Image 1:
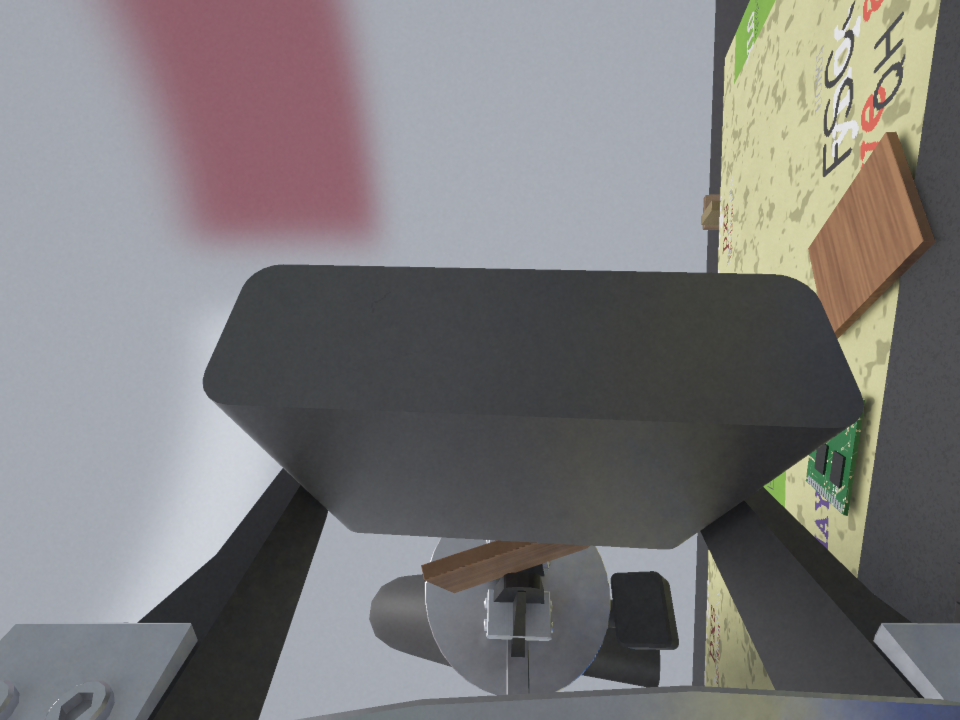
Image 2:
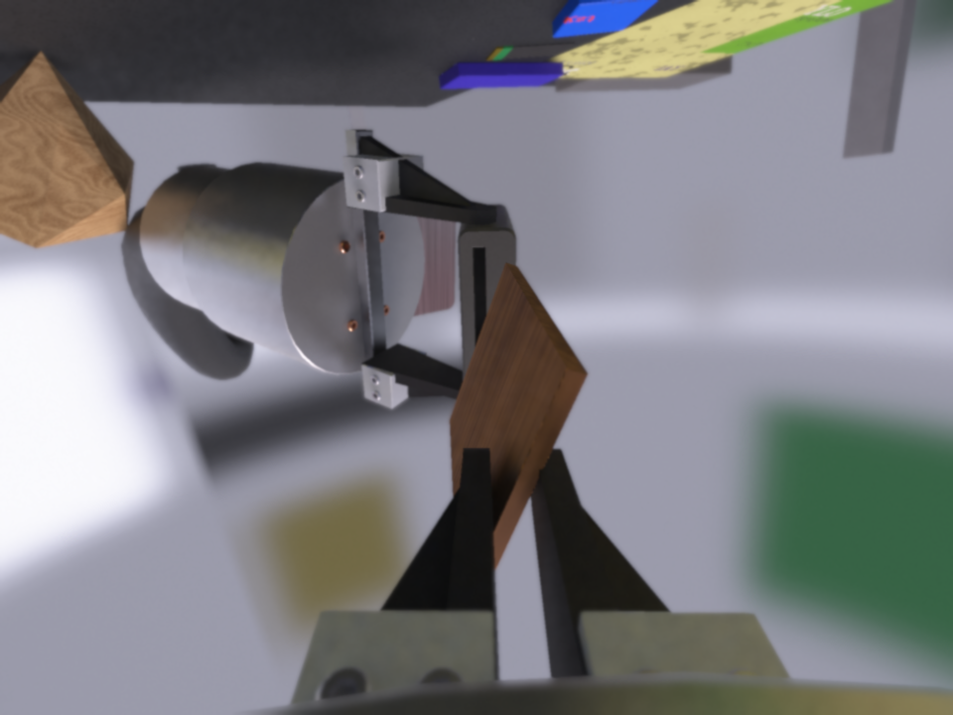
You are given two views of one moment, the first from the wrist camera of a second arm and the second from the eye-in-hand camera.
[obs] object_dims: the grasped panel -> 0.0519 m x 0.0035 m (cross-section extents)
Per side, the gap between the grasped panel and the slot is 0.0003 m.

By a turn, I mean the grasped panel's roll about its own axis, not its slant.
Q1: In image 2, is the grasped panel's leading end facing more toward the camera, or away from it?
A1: Away
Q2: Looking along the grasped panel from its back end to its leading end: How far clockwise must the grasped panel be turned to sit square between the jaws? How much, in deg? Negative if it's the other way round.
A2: -19
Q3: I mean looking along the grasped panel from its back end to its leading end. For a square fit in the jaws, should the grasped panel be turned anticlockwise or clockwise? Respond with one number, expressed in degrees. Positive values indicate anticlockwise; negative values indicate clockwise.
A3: 19
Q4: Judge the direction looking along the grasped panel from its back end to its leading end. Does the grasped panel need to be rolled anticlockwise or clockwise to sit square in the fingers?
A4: Anticlockwise
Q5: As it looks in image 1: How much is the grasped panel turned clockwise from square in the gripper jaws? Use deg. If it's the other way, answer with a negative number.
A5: -19
